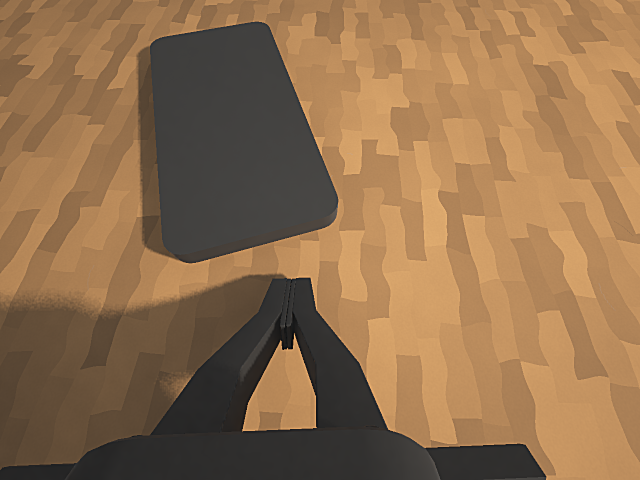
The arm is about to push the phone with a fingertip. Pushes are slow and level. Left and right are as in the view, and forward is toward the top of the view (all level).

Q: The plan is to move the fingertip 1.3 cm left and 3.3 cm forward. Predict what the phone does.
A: It slides along with almost no turn.
